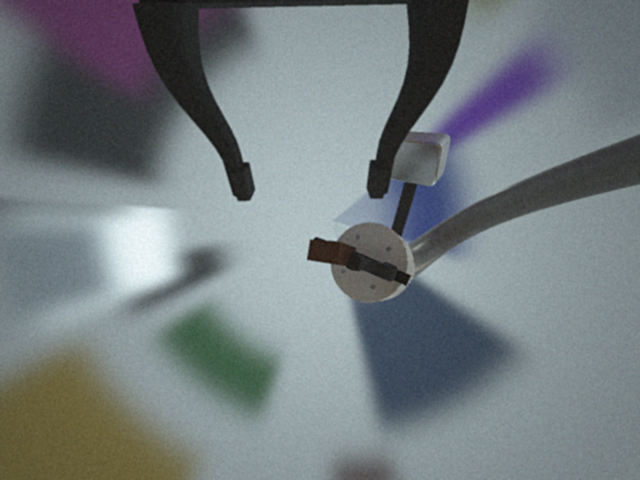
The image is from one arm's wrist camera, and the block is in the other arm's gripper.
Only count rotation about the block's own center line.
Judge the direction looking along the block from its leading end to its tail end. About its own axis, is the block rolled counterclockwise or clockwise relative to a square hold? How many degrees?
counterclockwise, 16°

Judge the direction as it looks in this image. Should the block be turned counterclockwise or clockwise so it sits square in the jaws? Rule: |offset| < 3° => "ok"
clockwise
